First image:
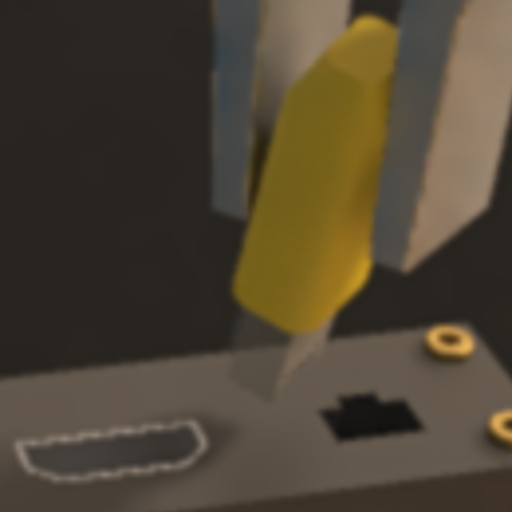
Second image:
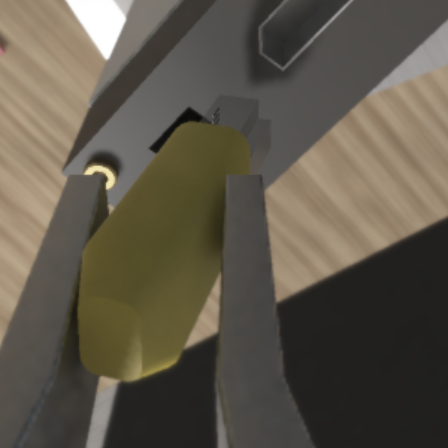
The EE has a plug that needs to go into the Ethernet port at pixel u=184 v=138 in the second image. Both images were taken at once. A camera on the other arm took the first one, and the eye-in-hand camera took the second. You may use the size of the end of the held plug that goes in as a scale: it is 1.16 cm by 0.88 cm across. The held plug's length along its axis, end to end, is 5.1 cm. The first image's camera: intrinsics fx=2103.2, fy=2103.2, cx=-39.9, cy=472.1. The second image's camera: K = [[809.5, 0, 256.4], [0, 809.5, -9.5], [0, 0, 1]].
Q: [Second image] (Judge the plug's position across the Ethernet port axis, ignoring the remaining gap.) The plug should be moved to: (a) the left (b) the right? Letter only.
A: a
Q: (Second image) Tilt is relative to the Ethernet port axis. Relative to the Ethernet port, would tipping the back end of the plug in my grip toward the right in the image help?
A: Yes
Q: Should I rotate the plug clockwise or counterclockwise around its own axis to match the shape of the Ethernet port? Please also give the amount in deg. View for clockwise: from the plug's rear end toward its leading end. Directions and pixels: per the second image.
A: 39 deg clockwise
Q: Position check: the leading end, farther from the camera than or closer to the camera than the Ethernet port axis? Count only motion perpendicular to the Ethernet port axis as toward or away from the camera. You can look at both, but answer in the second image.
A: Closer
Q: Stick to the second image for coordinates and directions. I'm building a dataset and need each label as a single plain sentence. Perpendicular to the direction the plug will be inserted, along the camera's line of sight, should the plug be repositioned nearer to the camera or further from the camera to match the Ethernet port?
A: It should be repositioned further from the camera.
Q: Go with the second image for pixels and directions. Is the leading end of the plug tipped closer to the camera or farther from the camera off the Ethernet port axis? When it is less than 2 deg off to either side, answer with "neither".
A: Farther
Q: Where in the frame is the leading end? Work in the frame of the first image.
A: (274, 366)
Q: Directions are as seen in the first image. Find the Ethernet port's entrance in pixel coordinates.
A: (371, 420)
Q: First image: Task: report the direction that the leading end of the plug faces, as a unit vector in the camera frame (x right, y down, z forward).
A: [-0.08, 0.62, 0.78]
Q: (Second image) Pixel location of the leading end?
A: (238, 128)
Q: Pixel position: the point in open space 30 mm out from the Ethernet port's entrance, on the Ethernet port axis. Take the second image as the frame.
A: (155, 262)
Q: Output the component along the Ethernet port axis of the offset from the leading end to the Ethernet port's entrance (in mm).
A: 8.3
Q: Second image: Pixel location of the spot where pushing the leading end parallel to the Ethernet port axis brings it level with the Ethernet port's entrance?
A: (242, 100)
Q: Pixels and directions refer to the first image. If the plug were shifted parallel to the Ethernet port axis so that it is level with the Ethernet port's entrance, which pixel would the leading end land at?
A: (266, 419)
